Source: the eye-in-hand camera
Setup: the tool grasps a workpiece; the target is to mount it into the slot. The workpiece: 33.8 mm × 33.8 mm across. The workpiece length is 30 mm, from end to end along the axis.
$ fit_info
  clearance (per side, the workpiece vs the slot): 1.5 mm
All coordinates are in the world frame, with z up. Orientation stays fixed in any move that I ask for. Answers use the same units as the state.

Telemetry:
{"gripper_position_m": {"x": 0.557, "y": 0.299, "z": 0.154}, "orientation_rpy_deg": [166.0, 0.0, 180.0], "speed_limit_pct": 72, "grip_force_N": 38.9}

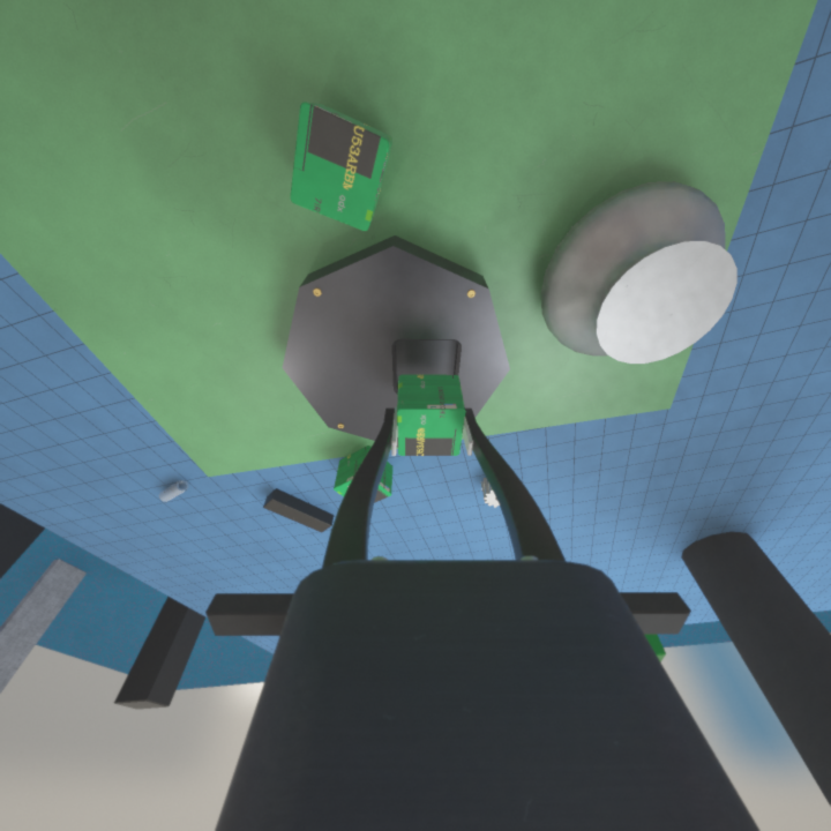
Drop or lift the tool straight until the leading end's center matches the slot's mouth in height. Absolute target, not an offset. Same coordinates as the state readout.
{"x": 0.557, "y": 0.299, "z": 0.135}
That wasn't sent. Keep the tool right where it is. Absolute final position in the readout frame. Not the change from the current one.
{"x": 0.557, "y": 0.299, "z": 0.154}
